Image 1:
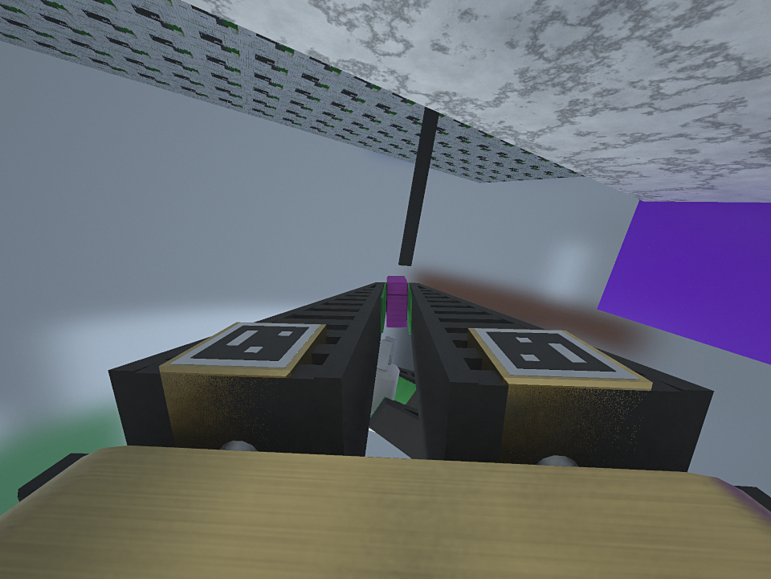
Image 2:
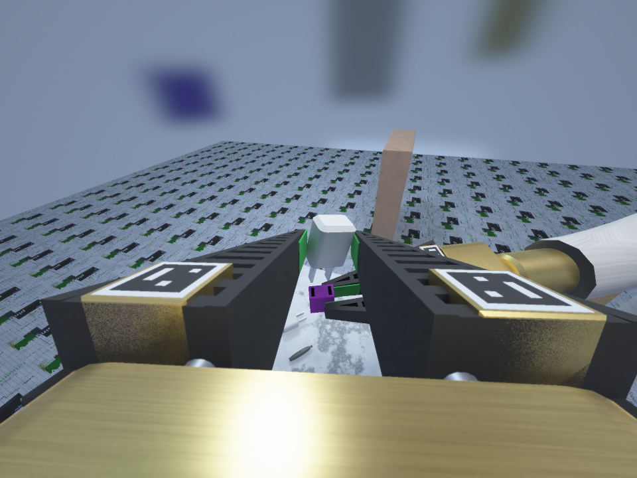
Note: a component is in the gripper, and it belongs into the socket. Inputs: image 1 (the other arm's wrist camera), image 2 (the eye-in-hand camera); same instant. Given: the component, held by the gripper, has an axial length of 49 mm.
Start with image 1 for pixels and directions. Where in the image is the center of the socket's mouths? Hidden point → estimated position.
(395, 321)
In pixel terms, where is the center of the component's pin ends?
(389, 338)
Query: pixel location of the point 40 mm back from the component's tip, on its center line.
(376, 406)
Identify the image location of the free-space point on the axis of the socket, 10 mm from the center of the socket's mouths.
(395, 338)
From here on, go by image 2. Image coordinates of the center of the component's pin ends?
(318, 278)
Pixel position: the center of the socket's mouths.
(321, 291)
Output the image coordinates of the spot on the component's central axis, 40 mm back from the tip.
(331, 232)
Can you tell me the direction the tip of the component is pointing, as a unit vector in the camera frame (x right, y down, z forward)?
[-0.20, 0.81, 0.55]
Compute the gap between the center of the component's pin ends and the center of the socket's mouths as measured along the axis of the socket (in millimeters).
11 mm
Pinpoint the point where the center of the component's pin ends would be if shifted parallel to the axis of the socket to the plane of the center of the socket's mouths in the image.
(318, 287)
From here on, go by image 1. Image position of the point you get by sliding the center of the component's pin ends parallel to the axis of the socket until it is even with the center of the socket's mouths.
(389, 320)
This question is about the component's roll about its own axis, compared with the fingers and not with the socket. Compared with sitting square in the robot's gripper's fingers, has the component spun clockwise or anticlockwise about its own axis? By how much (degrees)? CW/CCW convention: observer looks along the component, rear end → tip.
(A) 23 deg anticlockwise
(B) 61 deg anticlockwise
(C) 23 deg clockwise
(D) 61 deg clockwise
A
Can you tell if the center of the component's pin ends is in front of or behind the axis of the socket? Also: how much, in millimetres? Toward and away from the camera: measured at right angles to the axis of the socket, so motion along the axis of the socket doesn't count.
Behind, 1 mm
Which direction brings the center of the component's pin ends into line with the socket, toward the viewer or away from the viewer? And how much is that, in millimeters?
Toward, 1 mm
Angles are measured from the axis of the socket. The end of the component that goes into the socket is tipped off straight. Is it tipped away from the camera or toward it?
away
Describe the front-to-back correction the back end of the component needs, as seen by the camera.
Leaning away from the camera
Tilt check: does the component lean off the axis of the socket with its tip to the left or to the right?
Right
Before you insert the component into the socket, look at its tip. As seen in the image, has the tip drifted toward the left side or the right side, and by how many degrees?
The right side, 10 degrees
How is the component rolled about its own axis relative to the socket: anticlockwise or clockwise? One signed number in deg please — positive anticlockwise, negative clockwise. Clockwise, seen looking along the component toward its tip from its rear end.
13
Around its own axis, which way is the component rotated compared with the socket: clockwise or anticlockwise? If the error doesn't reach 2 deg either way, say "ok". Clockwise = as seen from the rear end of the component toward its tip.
Anticlockwise
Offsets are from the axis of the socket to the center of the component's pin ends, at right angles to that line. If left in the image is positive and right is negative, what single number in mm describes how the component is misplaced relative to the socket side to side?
+4 mm
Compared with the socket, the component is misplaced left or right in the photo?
Left
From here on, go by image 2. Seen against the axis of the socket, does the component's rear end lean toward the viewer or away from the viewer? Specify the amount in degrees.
Away, 12 deg
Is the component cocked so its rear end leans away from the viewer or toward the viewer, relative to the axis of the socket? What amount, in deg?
Away, 12 deg
